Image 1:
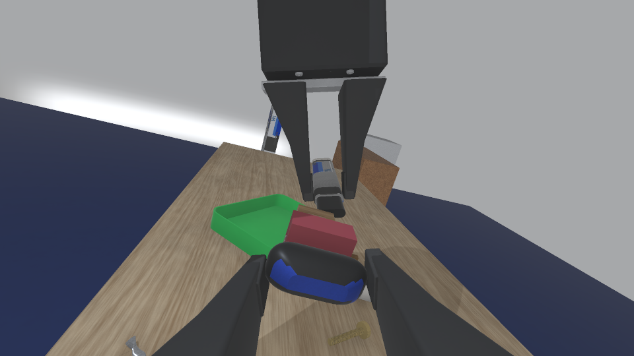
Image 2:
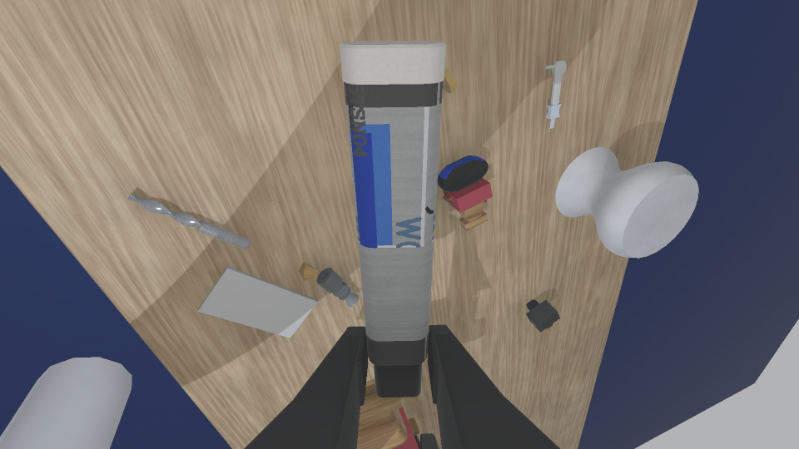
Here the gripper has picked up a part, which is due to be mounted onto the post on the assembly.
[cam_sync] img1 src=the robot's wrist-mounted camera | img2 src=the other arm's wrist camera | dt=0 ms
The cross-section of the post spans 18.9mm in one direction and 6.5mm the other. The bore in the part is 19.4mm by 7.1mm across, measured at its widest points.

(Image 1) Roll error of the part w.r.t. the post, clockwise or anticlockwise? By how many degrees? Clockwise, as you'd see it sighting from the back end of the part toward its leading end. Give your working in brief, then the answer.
Across its leading end, its midline runs from [296, 211] to [331, 221]
Matched to the post, that would run from [295, 217] to [332, 215]
So it's rolled about 20° clockwise
Answer: 20° clockwise
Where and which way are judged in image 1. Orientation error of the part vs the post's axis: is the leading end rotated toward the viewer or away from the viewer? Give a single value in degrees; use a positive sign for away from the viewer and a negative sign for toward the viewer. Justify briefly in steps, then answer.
If it were straight, the part would be seen about 27° from end-on
It's seen about 27° from end-on
Its back end leans 27 - 27 = 0°
Answer: 0
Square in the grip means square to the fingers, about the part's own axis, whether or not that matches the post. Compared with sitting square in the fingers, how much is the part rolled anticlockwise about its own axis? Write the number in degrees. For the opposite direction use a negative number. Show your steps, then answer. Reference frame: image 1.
Across its leading end, its midline runs from [296, 211] to [331, 221]
Square in the fingers, that would run from [295, 217] to [332, 215]
So it's rolled about 20° clockwise
Answer: -20
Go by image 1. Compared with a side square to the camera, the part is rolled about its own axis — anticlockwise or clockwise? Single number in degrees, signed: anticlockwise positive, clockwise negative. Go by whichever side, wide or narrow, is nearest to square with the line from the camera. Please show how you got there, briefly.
Across its leading end, its midline runs from [296, 211] to [331, 221]
Square to the camera, that would run from [295, 217] to [332, 215]
So it's rolled about 20° clockwise
Answer: -20
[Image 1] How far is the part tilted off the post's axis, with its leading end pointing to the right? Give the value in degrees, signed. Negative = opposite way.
0
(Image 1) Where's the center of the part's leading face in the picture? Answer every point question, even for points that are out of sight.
[313, 216]
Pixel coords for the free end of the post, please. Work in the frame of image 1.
[331, 213]
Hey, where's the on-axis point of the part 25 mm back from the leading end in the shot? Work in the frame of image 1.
[314, 236]
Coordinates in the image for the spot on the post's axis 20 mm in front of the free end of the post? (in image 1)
[334, 228]
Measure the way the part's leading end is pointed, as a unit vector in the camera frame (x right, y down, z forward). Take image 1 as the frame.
[-0.03, -0.32, 0.95]
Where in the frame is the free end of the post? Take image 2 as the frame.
[398, 389]
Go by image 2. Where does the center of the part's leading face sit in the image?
[370, 393]
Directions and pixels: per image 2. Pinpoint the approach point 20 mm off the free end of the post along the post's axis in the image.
[398, 415]
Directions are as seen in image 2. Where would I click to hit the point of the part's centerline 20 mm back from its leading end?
[372, 418]
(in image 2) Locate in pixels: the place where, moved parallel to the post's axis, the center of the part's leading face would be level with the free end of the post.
[369, 390]
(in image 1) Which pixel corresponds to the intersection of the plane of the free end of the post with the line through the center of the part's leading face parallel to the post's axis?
[313, 214]
